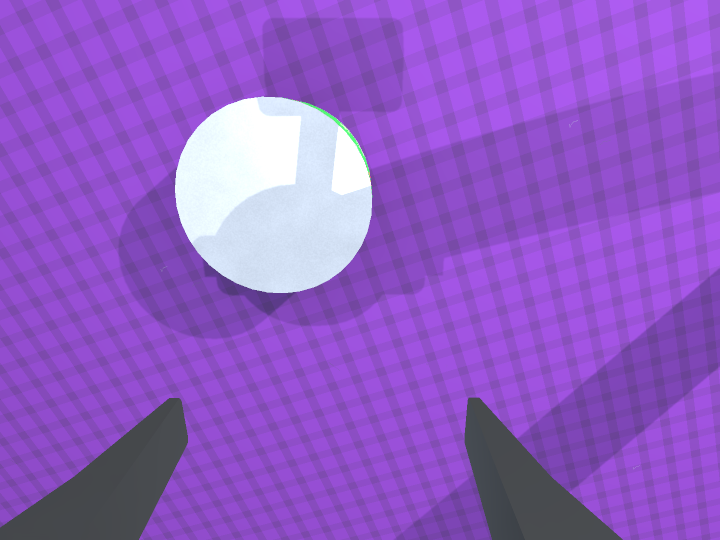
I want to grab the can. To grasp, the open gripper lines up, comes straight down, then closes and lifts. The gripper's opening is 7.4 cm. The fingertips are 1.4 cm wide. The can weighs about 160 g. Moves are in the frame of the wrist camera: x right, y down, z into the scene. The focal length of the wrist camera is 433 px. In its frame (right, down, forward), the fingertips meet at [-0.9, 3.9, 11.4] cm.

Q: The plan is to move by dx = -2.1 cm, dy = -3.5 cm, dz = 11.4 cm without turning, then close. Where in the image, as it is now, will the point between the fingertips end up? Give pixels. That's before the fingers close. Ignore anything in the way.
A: [301, 278]

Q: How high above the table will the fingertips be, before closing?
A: 0.8 cm

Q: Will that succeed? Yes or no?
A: No

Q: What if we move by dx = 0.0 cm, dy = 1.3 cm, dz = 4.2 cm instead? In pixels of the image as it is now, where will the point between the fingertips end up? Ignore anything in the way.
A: [334, 415]

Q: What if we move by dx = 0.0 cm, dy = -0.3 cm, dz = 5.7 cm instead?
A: [336, 362]
